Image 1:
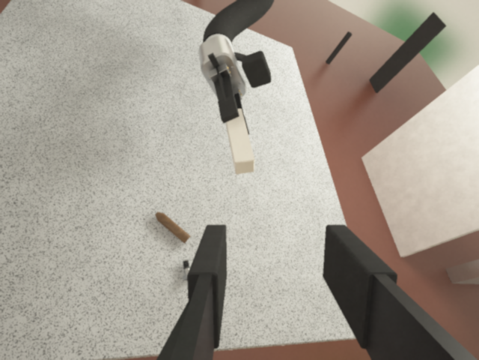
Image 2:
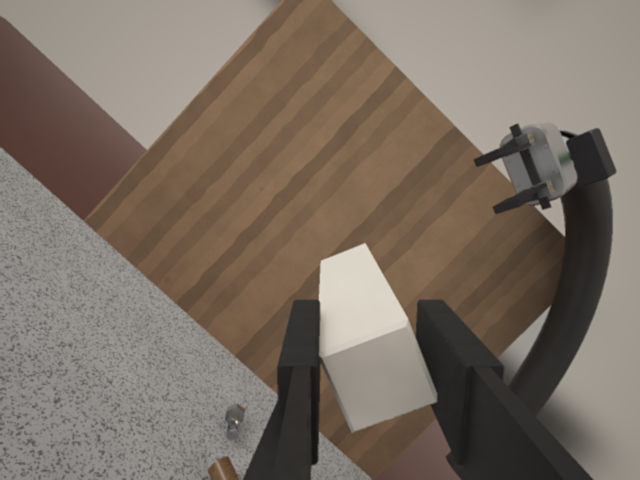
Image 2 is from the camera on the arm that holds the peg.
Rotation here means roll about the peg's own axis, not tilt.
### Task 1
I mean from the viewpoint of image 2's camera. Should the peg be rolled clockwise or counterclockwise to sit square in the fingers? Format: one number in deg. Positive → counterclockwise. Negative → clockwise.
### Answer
-22

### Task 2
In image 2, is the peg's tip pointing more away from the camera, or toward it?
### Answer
Away
